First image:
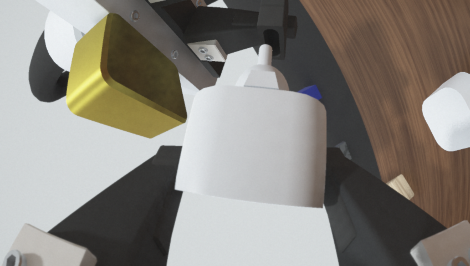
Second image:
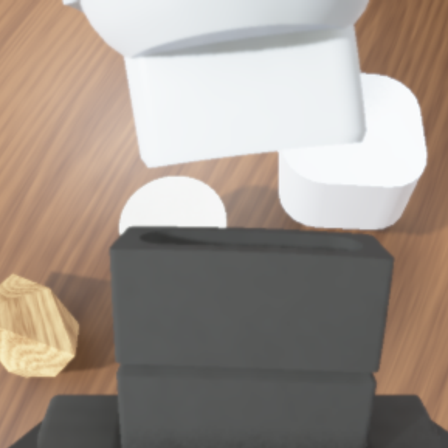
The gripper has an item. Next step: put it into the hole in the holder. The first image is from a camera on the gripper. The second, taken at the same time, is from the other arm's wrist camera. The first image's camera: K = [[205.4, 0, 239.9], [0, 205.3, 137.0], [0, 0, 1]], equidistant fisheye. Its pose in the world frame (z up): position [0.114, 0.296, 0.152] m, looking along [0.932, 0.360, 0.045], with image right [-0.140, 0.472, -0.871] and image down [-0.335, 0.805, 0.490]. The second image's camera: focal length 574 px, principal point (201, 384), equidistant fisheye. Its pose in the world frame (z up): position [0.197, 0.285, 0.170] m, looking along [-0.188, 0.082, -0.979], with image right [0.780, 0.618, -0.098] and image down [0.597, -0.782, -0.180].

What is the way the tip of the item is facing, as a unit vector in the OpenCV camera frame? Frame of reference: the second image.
[0.15, 0.91, 0.40]
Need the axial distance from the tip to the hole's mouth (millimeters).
6.8 mm
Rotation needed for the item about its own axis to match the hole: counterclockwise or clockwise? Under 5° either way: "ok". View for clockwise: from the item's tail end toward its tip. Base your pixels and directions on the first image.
Counterclockwise
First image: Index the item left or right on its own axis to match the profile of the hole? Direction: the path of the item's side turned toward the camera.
Left
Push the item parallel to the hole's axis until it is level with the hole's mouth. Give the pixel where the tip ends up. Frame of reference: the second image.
(251, 243)
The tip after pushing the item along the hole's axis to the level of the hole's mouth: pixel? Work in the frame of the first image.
(267, 44)
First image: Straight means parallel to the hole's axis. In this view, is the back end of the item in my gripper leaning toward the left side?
No
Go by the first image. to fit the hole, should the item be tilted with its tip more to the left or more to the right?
right
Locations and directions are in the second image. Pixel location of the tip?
(253, 152)
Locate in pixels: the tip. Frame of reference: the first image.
(265, 60)
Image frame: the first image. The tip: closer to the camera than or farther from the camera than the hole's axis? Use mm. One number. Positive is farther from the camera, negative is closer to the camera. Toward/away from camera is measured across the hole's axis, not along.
0.2
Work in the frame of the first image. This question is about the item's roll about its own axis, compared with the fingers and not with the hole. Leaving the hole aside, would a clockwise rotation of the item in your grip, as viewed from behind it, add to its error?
No
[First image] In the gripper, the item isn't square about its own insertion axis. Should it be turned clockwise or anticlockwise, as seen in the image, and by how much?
clockwise, 5°
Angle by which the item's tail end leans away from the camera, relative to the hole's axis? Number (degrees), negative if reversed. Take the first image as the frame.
-9
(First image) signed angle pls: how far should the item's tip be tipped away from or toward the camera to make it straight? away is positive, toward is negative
-9°
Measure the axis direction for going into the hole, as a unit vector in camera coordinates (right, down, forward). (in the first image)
[0.16, -0.98, 0.14]
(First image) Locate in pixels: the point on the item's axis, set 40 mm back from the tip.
(251, 181)
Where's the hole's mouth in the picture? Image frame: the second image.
(252, 238)
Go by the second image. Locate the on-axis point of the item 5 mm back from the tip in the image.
(244, 84)
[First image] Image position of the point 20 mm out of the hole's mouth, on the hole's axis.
(265, 96)
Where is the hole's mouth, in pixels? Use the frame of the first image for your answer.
(272, 44)
